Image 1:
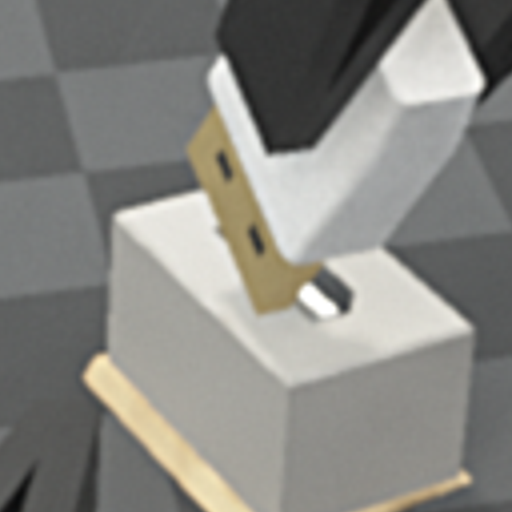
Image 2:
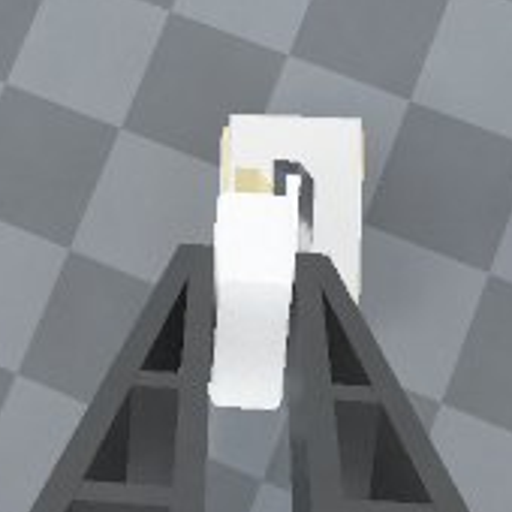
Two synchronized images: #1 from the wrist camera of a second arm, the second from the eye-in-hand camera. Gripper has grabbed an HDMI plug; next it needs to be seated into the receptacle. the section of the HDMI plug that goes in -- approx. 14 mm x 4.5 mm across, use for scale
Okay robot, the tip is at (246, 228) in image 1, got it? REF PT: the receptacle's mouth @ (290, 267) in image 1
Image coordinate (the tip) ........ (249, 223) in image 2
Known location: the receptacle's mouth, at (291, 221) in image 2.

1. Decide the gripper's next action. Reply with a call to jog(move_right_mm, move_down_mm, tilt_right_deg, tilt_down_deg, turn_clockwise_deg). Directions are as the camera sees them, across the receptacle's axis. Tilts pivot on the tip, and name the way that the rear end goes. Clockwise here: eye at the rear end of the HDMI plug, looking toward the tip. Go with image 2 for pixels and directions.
jog(4.9, -0.9, -2, -31, -2)
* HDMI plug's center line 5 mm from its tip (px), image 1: (271, 192)
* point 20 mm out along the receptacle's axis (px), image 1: (308, 27)
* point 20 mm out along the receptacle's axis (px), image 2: (290, 200)
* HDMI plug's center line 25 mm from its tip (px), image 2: (250, 328)
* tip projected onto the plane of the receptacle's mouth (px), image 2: (251, 228)
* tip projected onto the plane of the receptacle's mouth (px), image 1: (242, 290)
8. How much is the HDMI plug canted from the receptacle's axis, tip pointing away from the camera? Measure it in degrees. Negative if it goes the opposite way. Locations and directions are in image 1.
25.1
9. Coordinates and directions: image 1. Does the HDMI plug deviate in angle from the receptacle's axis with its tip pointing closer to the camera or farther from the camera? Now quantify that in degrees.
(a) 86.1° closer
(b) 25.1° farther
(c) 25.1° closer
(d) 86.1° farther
b
